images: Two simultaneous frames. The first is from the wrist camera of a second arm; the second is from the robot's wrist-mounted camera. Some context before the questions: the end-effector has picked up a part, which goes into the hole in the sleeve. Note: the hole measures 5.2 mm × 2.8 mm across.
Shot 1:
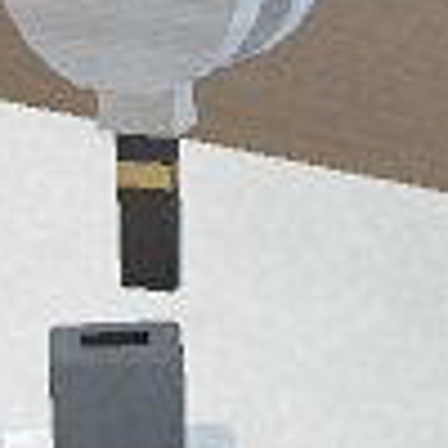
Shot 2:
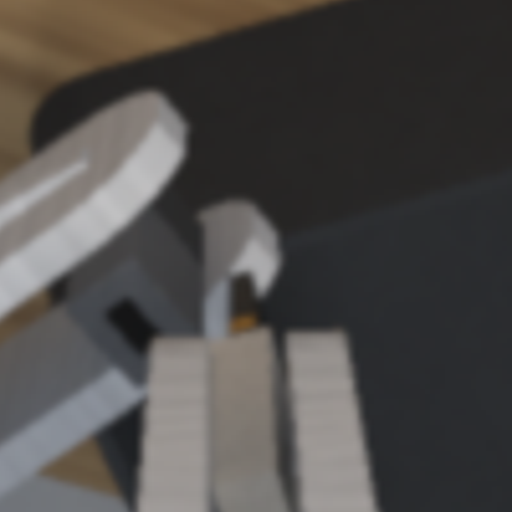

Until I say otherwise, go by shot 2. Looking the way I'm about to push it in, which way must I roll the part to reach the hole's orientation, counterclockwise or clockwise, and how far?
Counterclockwise, 23°.
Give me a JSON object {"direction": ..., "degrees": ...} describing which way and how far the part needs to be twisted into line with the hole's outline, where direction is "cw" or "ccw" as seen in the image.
{"direction": "ccw", "degrees": 23}
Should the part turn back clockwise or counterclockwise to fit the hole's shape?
counterclockwise
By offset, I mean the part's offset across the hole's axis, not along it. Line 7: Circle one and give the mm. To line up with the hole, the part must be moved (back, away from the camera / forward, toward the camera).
Back, away from the camera, 3.4 mm
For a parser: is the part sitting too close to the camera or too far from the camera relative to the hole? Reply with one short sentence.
It is too close to the camera.
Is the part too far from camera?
No
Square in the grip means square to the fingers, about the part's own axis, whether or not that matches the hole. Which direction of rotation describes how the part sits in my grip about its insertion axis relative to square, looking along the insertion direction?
Counterclockwise
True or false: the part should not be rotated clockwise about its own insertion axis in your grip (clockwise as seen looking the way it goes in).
False
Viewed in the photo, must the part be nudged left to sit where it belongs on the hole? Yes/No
Yes
